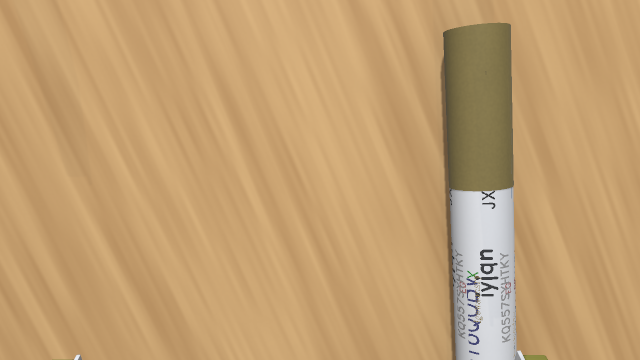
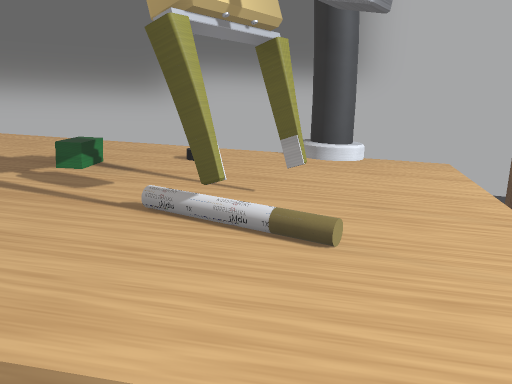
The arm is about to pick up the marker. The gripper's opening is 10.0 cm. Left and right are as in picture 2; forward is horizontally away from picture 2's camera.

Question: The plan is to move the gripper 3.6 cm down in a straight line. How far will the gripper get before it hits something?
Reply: About 0.7 cm
